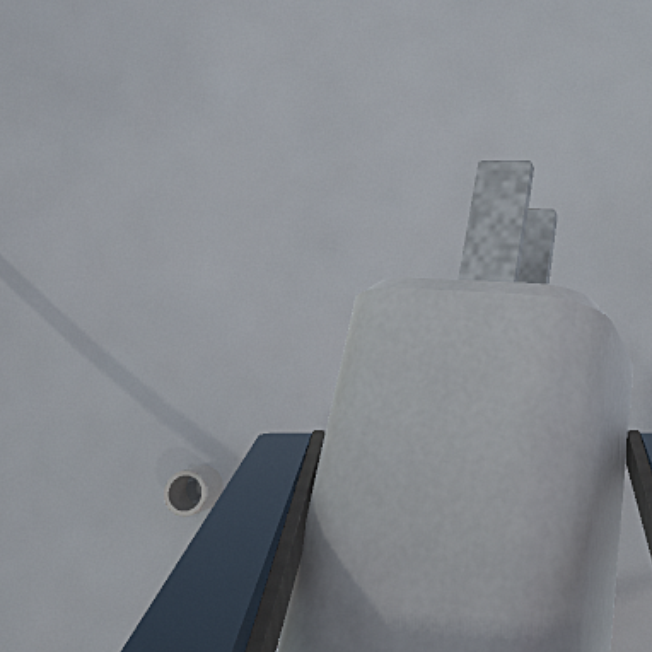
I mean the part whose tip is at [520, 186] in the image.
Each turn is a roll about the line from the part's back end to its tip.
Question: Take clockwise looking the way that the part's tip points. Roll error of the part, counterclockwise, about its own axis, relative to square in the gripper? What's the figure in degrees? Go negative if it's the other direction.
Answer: 16.3
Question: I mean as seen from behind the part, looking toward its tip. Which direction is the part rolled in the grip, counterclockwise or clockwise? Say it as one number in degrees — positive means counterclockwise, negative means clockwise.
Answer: 16.3
